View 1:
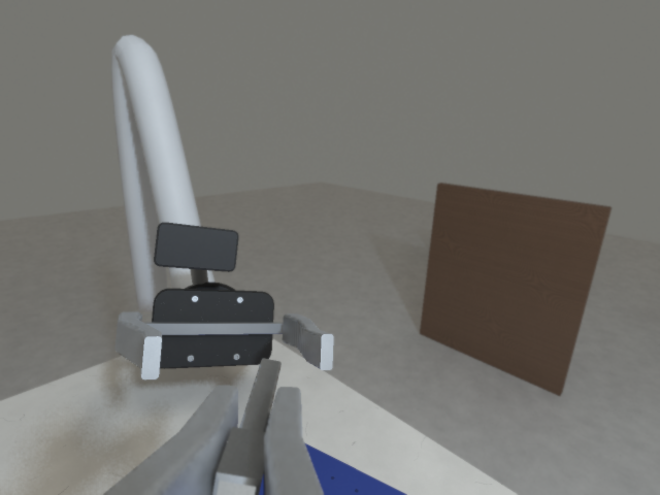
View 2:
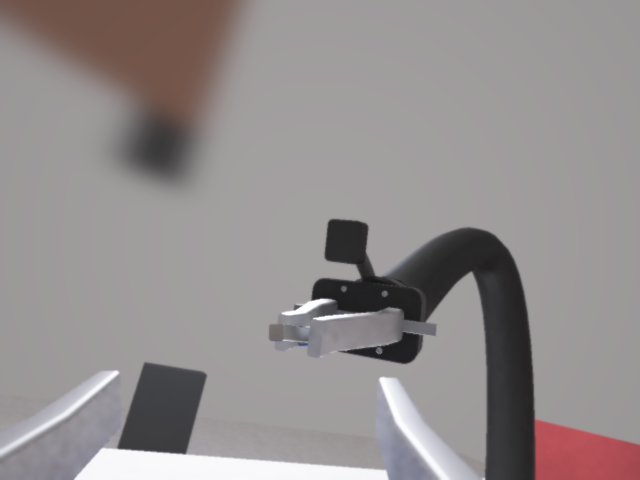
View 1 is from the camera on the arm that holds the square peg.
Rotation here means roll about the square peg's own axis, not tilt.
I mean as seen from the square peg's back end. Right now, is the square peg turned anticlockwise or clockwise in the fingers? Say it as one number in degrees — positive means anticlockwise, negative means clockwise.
-10.1
